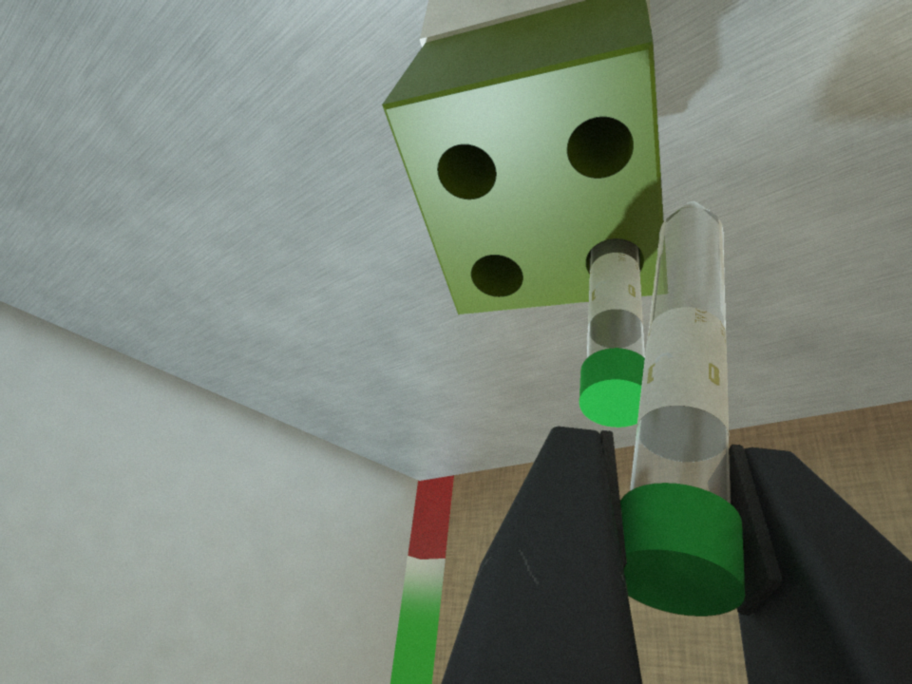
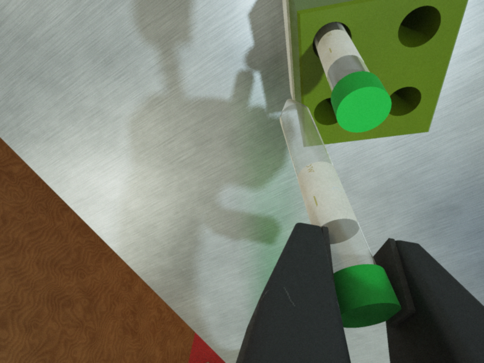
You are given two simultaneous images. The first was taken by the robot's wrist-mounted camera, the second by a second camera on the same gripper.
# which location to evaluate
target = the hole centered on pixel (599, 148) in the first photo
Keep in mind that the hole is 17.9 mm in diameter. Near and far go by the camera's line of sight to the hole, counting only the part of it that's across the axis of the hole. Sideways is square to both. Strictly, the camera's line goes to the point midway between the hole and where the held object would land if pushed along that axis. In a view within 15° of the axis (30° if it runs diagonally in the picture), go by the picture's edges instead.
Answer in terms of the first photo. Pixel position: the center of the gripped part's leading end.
(692, 207)
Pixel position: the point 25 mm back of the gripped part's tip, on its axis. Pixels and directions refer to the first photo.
(689, 260)
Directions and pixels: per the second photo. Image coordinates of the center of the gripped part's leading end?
(289, 101)
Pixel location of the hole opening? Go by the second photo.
(330, 111)
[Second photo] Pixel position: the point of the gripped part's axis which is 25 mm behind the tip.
(300, 132)
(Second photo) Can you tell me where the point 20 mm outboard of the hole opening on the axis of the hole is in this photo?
(337, 133)
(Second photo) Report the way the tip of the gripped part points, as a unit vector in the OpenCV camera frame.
[-0.09, -0.72, 0.69]
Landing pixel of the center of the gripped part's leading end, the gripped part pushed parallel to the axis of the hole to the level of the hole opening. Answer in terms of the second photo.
(287, 91)
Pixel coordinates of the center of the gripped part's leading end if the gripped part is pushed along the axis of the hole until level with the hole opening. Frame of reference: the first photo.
(688, 188)
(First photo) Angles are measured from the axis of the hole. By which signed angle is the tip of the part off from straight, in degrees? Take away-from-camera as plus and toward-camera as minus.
+3°
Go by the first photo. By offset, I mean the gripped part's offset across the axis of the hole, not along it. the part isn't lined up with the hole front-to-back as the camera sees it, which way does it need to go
forward, toward the camera
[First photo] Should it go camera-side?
Yes.
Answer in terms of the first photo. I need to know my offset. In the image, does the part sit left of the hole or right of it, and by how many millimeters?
Right of it, 22.1 mm
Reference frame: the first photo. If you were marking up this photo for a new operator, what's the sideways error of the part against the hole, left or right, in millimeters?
Right, 22.1 mm
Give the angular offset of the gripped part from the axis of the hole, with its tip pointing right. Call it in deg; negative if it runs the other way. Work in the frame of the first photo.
7
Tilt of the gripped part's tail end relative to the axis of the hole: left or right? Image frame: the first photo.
left
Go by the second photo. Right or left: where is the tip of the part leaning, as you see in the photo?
left
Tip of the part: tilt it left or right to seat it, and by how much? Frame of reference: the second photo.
Right by 6°
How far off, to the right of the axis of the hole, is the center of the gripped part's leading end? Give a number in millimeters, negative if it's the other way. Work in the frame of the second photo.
-19.0
